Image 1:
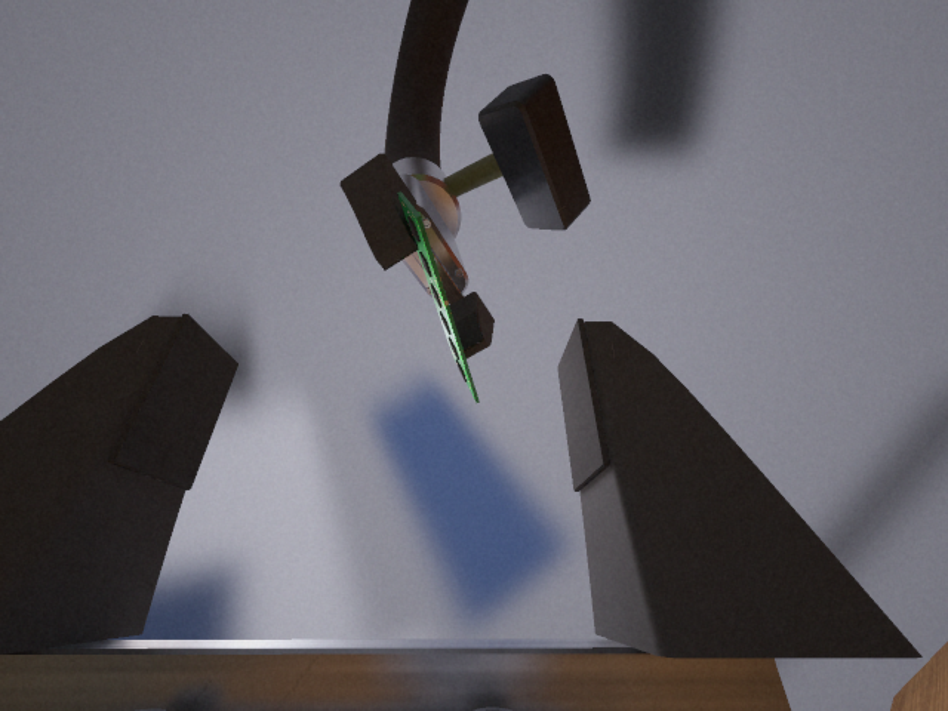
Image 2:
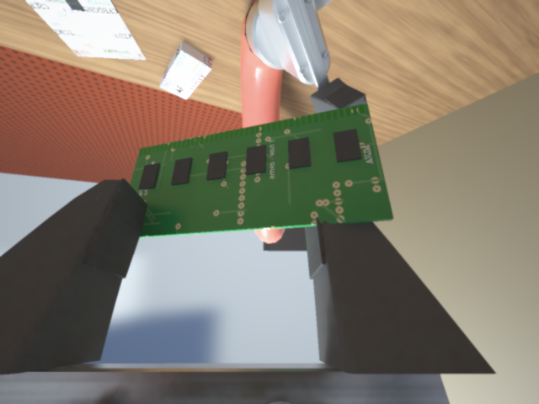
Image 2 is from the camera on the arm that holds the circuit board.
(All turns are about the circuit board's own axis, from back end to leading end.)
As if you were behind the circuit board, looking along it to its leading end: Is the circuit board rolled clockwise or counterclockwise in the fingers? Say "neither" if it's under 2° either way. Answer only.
Counterclockwise
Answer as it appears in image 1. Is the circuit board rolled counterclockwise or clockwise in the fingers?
Clockwise
